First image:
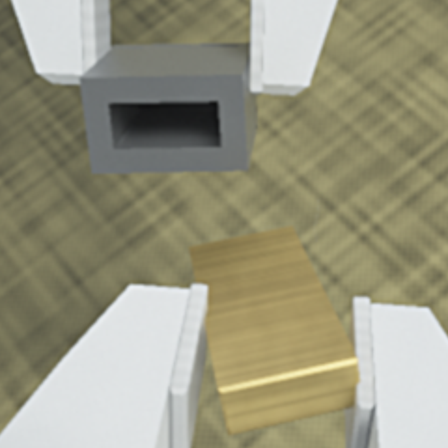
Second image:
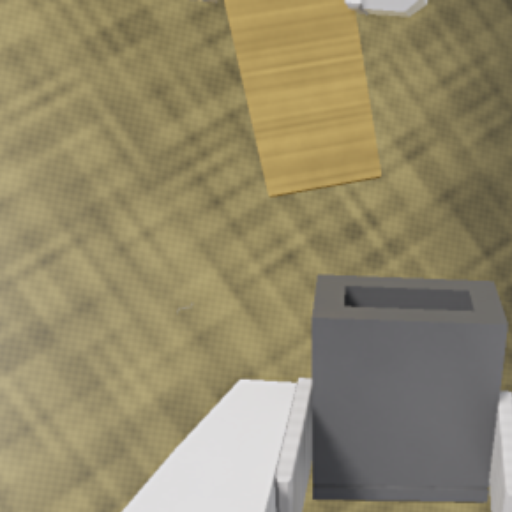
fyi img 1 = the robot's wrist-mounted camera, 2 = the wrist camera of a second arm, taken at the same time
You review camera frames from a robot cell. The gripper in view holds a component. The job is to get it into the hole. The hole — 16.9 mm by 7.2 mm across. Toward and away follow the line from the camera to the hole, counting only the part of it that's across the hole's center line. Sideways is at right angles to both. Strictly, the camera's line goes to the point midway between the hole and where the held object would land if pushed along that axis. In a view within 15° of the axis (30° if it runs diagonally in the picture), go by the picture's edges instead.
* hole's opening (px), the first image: [165, 125]
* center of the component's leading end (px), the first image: [244, 254]
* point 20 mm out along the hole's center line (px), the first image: [144, 163]
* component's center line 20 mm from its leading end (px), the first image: [262, 309]
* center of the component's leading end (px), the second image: [324, 182]
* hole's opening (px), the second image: [408, 298]
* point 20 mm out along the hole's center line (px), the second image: [416, 144]
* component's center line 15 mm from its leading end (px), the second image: [302, 72]
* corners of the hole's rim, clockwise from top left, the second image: [345, 285], [469, 290], [474, 311], [344, 306]
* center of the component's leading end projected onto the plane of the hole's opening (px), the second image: [324, 250]
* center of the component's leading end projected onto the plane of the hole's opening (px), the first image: [248, 231]

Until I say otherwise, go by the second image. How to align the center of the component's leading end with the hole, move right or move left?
right

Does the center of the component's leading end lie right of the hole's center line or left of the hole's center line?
left

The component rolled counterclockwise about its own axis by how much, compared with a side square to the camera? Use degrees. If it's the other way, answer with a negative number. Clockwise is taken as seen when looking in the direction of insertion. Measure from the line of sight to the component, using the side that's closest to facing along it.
2

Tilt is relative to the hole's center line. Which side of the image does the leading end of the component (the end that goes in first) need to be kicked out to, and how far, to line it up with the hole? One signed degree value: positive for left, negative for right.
11°

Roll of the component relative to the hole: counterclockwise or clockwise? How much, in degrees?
7° counterclockwise

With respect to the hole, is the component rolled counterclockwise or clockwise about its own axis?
counterclockwise

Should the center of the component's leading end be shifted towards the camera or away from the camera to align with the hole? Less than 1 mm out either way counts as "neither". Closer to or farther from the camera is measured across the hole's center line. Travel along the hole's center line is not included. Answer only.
towards

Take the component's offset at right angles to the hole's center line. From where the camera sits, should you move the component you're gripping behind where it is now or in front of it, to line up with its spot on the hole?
In front

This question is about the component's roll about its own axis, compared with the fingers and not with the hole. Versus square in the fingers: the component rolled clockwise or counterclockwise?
counterclockwise

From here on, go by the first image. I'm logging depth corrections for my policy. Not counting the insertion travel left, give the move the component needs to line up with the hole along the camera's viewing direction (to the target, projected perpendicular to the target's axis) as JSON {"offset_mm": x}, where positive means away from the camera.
{"offset_mm": -11.8}

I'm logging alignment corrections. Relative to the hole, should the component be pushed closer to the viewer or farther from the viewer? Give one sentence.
It should be pushed closer to the viewer.
